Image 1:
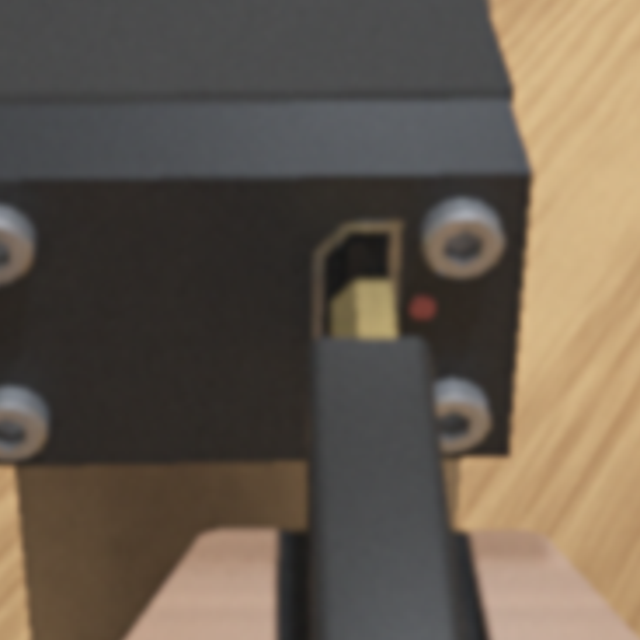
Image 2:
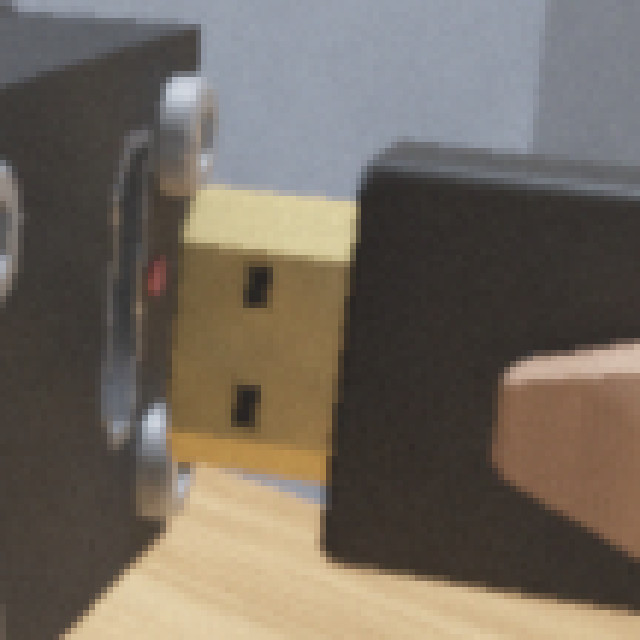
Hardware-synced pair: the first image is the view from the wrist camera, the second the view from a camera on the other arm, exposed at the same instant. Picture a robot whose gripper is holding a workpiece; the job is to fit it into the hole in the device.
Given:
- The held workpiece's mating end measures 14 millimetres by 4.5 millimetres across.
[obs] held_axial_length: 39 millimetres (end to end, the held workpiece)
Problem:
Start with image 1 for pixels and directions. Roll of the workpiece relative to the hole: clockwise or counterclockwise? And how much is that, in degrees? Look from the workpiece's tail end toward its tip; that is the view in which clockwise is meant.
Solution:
0°

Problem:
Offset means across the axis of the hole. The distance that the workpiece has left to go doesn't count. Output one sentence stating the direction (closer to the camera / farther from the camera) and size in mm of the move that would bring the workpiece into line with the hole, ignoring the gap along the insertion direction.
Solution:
Move it 1.5 mm closer to the camera.

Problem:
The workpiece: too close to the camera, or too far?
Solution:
Too far

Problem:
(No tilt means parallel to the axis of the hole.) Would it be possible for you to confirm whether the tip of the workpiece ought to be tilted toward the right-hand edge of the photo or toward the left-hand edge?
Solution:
It ought to be tilted toward the left-hand edge.

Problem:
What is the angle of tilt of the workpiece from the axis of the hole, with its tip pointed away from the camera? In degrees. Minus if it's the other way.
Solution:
-1
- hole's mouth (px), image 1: [355, 306]
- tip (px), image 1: [359, 349]
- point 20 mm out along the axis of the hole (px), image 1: [376, 515]
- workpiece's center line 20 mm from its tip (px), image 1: [373, 577]
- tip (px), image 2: [181, 327]
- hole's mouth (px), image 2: [125, 292]
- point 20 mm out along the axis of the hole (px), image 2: [517, 332]
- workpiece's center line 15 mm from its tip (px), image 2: [472, 367]
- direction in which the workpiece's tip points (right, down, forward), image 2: [-0.94, -0.16, 0.30]
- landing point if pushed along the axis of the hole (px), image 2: [124, 321]
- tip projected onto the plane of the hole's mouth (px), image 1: [356, 321]
